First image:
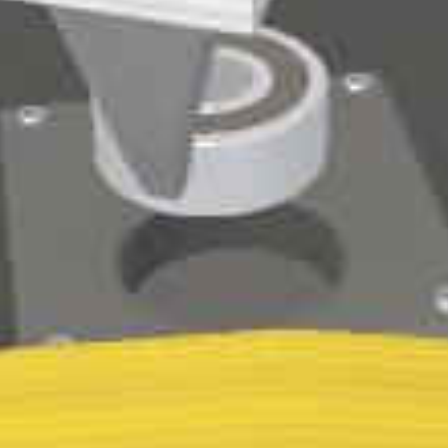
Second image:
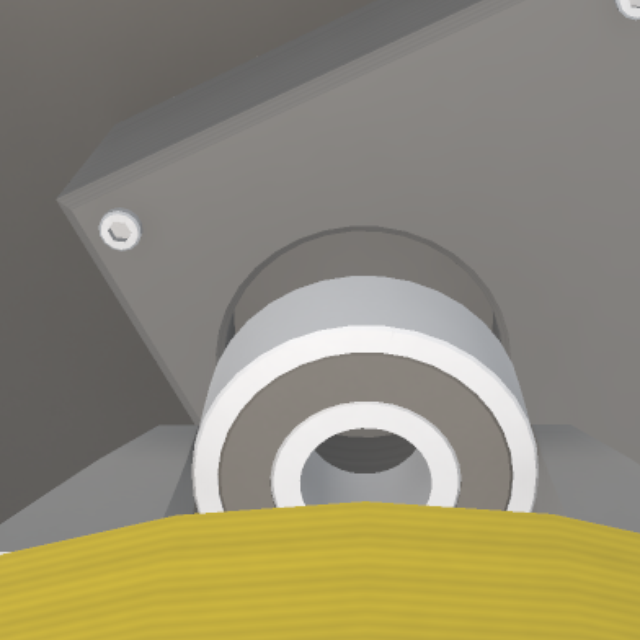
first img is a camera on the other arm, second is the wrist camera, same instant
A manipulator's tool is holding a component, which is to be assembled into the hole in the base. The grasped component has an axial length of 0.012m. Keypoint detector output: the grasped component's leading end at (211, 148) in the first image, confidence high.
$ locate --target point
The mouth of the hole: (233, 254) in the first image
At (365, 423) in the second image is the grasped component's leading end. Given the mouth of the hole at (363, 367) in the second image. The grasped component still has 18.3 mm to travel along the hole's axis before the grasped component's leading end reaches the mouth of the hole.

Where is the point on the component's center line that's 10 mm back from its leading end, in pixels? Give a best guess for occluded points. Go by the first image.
(209, 88)
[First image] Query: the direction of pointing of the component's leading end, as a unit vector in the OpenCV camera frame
[-0.01, 0.81, 0.59]
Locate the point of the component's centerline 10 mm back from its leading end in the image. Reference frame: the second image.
(365, 475)
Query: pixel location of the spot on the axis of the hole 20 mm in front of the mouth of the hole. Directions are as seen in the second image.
(363, 454)
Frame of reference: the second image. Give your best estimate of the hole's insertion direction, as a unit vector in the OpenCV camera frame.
[-0.02, -0.50, 0.87]
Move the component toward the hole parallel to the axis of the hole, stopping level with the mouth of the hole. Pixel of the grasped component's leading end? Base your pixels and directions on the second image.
(365, 346)
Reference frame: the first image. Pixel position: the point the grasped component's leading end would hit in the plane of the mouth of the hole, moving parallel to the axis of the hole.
(215, 250)
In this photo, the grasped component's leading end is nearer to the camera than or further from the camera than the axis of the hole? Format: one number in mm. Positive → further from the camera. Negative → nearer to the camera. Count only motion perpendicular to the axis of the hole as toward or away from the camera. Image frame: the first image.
+1
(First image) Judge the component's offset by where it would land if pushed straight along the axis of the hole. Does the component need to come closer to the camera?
Yes.
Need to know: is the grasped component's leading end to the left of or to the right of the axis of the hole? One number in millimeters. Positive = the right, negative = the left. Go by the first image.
-3
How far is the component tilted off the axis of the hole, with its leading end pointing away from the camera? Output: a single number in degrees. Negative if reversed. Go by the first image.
0
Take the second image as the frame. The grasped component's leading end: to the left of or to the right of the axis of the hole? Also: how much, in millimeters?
0 mm
